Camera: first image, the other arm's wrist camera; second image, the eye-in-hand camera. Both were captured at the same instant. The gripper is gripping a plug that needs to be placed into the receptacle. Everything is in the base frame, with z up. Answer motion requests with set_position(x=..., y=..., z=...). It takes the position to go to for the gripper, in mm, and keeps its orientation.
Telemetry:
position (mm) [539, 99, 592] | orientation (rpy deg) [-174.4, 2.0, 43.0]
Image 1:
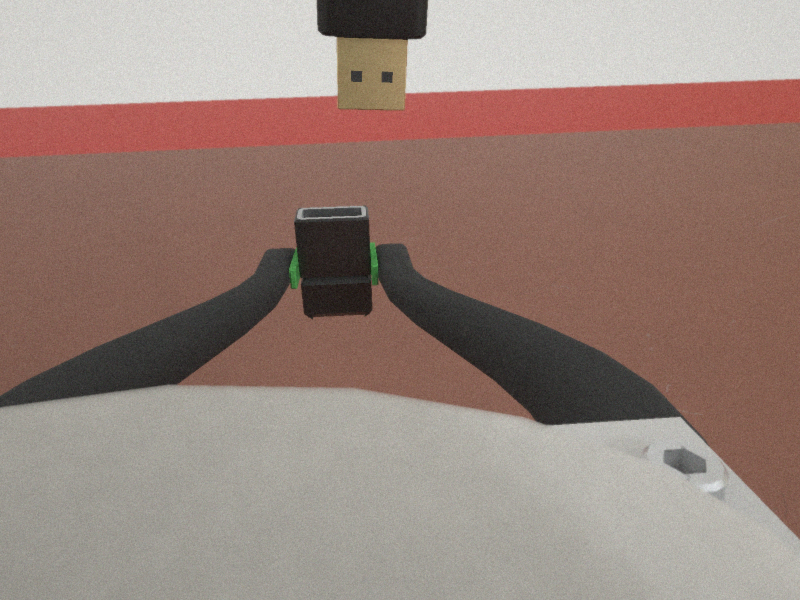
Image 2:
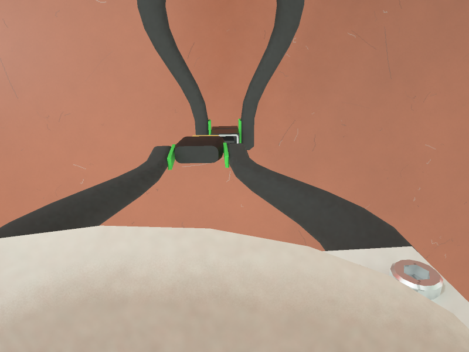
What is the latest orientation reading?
[-174.4, 2.0, 43.0]
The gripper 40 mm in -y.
set_position(x=539, y=59, z=592)
